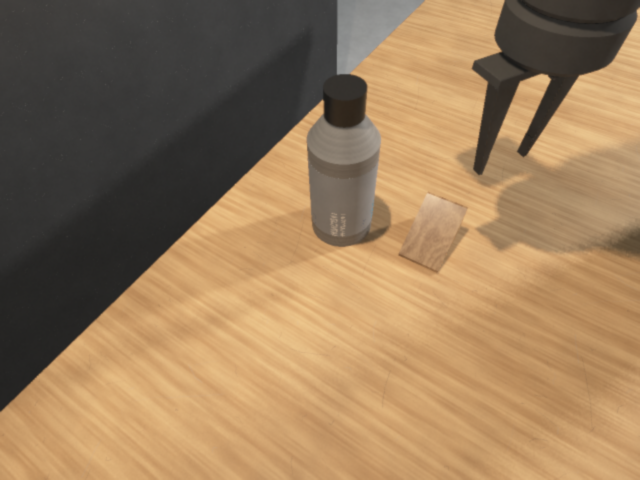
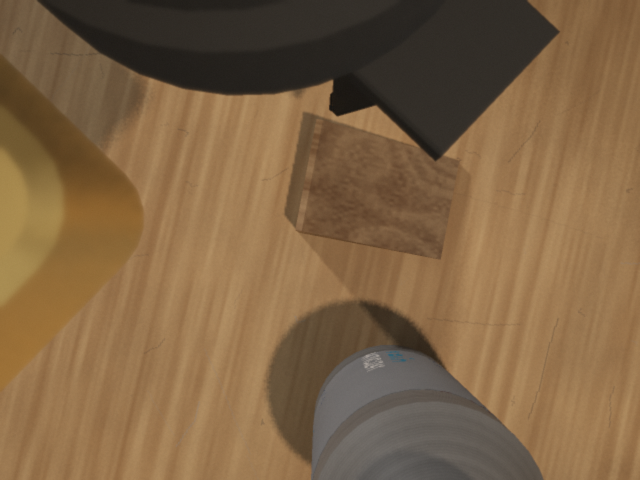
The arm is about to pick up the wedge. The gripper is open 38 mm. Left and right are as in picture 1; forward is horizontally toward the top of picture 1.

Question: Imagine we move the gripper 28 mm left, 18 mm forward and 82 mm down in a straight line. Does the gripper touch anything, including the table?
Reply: Yes
